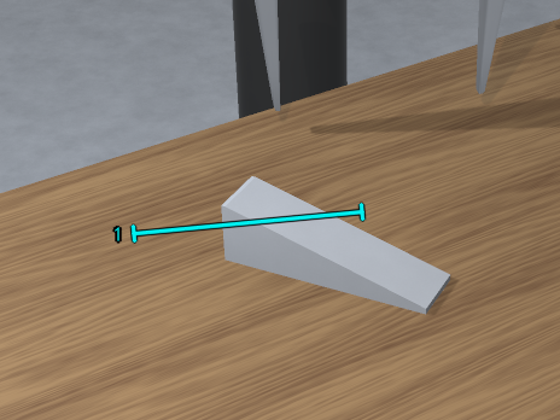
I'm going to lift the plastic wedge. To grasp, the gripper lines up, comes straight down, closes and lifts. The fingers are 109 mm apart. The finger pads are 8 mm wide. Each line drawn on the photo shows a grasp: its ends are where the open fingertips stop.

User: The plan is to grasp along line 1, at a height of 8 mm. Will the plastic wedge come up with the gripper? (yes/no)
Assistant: no
